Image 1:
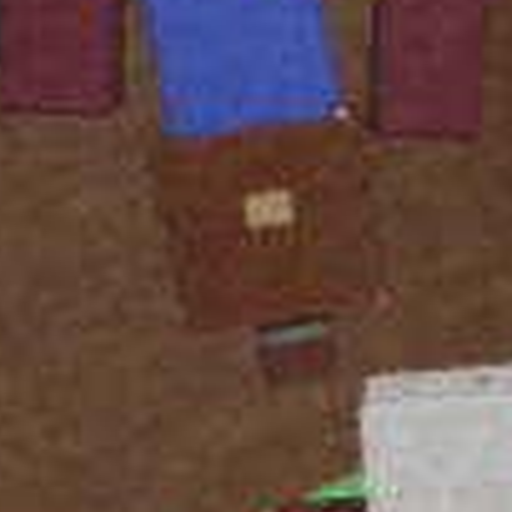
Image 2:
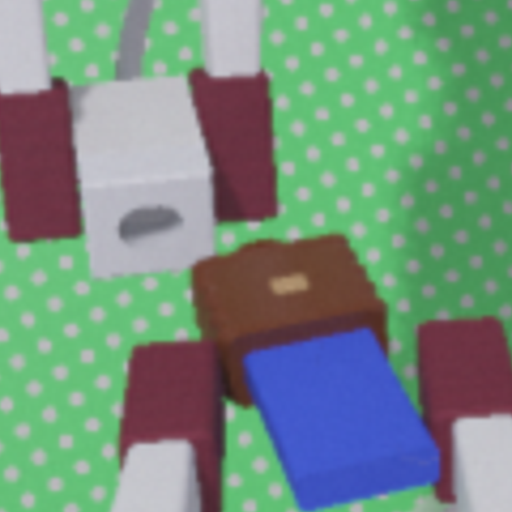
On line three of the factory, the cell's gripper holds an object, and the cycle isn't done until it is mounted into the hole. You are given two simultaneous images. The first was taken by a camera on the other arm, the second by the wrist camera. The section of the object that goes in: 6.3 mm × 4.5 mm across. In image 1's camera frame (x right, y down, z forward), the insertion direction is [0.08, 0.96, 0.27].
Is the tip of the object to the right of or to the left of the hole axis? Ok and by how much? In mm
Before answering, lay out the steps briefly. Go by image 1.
Tip at [305, 378], hole at [448, 384]
Gap along the axis ≈ 0.4 mm
Pushed straight in, it lands at [306, 383]
Its miss has a component of 142.0 px to the left
Scale that way ≈ 13.55 px/mm
Offset = 142.0 / 13.55 = 10.5 mm
Final answer: left, 10.5 mm

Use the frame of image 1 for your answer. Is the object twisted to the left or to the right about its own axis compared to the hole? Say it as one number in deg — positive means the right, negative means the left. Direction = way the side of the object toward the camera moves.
3

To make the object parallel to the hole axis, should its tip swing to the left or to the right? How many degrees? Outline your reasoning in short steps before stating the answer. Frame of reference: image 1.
Tip at [305, 378]
20 mm back along its center line: [252, 110]
If it were straight, that would be at [276, 107]
The difference has a component of 23.7 px to the left
At about 13.93 px/mm, that's 23.7 / 13.93 = 1.7 mm
Its tail end leans asin(1.7 / 20) = 5° that way, so its tip points to the right
Final answer: left, 5°

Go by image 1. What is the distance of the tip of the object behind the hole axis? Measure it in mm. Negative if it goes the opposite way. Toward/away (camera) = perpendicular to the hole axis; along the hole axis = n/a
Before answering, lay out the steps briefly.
Image 1: tip at [305, 378], hole at [448, 384]
Image 2: tip at [260, 257], hole at [151, 227]
Let g be the gap along the axis, d the offset away from image 1's camera, and s the offset to the right in image 1
s ≈ -10.5 mm
In image 1 it looks 1.3 mm out along the axis: 0.98 g + 0.21 d + 0.01 s = 1.3
In image 2 it looks 5.0 mm out along the axis: 0.49 g + 0.87 d - 0.05 s = 5.0
Solving: g = 0.4 mm, d = 4.9 mm
Final answer: 4.9

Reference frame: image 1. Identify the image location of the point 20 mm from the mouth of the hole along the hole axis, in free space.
[424, 104]

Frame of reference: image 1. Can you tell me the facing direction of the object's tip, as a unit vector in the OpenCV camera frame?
[0.16, 0.95, 0.27]

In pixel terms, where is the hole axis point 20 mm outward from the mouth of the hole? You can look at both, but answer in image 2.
[172, 335]

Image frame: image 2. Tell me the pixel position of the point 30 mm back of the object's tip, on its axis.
[342, 426]

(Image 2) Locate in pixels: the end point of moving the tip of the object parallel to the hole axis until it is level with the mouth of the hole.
[259, 255]

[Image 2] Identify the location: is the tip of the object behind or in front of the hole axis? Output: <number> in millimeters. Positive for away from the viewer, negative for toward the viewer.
6.2

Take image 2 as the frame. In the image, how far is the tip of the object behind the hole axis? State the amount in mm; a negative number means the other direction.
6.2

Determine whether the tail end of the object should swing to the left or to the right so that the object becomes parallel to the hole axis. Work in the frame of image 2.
left
